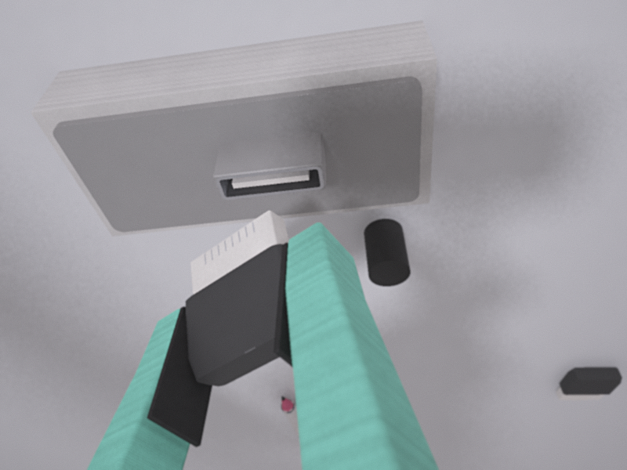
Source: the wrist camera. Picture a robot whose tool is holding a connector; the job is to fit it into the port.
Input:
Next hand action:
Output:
Tilt the connector's back end 12° left and 4° to the near side, pivoting on its leading end. Turn it 28° clockwise, as seen from its back end. Shift the connector 8 mm right and 3 mm to the near side. Then guide it straight in.
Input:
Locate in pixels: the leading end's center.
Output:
(236, 241)
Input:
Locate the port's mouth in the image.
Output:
(270, 183)
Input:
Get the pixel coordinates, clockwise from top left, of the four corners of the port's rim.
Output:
(218, 179), (317, 168), (321, 186), (225, 197)
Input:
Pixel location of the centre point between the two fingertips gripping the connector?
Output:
(250, 292)
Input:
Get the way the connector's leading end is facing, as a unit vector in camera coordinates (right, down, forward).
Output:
[-0.21, -0.78, 0.59]
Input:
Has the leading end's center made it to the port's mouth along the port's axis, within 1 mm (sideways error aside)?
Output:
No
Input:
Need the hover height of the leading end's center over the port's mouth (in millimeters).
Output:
22 mm
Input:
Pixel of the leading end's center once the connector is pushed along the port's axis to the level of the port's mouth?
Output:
(243, 187)
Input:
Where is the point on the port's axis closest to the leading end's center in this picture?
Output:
(266, 237)
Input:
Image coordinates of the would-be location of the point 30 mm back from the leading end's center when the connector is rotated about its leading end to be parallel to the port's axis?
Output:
(222, 339)
